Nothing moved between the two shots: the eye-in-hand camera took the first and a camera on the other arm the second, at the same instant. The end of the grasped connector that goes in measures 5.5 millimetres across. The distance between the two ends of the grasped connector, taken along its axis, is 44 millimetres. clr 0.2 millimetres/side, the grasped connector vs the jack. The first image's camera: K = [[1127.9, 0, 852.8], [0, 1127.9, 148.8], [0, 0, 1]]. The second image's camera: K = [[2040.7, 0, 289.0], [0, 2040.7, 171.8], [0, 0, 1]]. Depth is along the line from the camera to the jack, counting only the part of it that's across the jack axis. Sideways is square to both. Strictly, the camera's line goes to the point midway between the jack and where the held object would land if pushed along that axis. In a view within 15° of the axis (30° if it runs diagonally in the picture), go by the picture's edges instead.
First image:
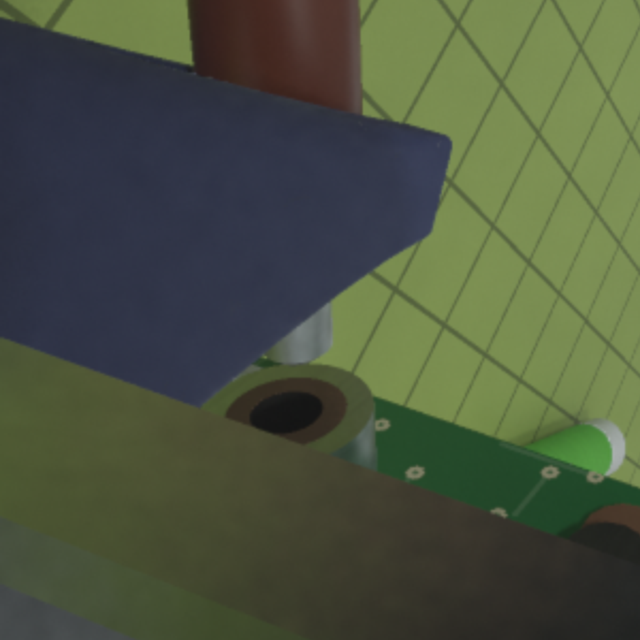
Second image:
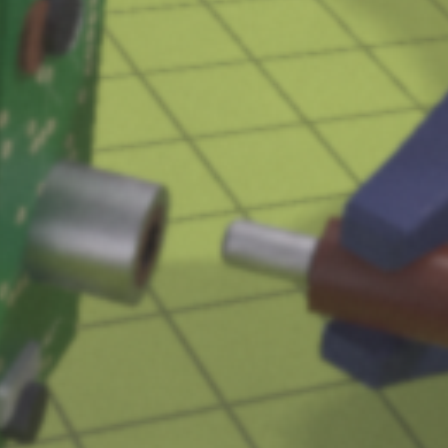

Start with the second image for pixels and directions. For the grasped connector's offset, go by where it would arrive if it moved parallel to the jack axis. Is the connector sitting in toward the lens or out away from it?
in

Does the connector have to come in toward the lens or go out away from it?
out

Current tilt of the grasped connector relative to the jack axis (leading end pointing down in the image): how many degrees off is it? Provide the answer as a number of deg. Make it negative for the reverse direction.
1
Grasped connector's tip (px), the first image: x=297, y=351
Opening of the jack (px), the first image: x=286, y=412
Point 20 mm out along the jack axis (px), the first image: x=270, y=217
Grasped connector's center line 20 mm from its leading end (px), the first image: x=284, y=139
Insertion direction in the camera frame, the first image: [-0.15, 0.89, 0.43]
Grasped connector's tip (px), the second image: x=225, y=240
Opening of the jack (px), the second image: x=149, y=246
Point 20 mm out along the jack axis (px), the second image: x=320, y=291
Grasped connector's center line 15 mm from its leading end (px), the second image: x=355, y=272
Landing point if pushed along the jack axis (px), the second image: x=154, y=221
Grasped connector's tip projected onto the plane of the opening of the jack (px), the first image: x=303, y=428
